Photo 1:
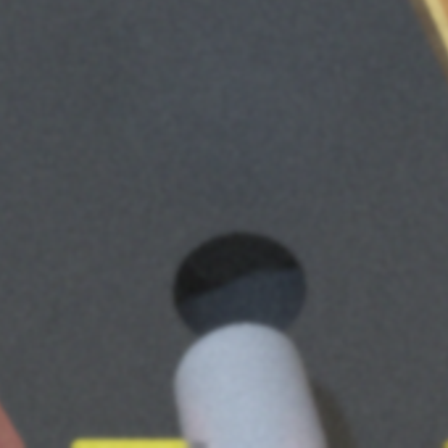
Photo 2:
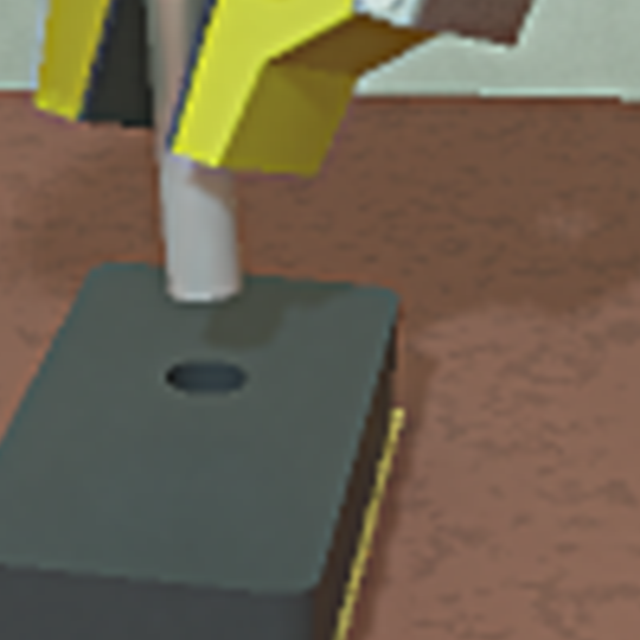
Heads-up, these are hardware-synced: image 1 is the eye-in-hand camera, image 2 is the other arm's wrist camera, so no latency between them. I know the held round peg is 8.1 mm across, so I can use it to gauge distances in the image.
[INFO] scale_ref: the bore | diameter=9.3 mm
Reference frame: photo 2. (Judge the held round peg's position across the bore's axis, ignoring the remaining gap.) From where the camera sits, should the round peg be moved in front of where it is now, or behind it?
behind
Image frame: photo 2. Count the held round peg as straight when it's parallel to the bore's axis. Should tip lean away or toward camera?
away
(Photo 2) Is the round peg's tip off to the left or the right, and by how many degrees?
The right, 6°
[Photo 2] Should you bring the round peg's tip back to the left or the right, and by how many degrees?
The left, 6°
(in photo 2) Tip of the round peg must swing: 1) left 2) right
1
